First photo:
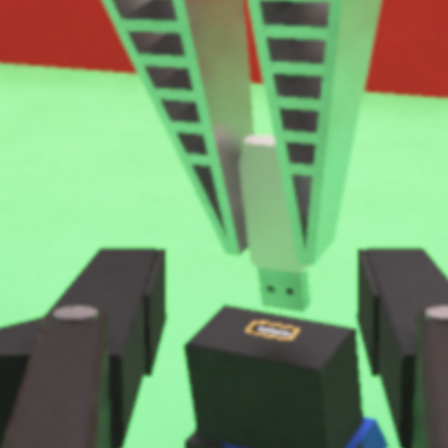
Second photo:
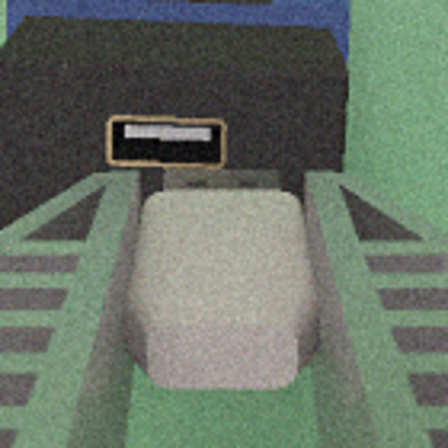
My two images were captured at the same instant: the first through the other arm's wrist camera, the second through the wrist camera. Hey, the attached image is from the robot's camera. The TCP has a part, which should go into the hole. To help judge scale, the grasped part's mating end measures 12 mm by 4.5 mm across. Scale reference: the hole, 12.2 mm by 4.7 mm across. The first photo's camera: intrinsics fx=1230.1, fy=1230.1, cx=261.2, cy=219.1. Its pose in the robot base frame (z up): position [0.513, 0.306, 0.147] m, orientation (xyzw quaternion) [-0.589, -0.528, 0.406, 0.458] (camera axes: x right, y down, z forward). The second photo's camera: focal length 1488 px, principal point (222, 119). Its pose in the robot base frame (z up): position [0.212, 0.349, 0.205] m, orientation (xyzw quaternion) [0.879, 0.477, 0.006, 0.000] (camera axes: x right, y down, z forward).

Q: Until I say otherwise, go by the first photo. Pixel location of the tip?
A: (286, 305)

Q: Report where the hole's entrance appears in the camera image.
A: (272, 330)

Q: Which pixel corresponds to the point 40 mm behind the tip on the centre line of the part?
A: (270, 161)

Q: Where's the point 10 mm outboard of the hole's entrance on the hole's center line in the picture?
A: (268, 297)

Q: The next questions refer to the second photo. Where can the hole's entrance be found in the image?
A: (166, 142)

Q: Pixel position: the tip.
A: (222, 189)

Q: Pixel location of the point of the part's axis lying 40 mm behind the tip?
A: (222, 330)

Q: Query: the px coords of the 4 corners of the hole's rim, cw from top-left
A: (112, 119), (221, 123), (220, 164), (111, 160)

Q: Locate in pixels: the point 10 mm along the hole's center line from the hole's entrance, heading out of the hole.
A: (163, 165)

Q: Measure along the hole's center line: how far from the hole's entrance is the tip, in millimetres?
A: 10 mm

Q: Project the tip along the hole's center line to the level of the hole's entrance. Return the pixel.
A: (222, 164)

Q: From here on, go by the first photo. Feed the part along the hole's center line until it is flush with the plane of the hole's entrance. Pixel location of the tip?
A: (289, 339)

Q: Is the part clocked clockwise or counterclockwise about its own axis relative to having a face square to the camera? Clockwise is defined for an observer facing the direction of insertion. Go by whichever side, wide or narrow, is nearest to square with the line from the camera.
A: Clockwise

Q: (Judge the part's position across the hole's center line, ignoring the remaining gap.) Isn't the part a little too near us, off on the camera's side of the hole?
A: Yes

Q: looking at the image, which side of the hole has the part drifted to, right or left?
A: right
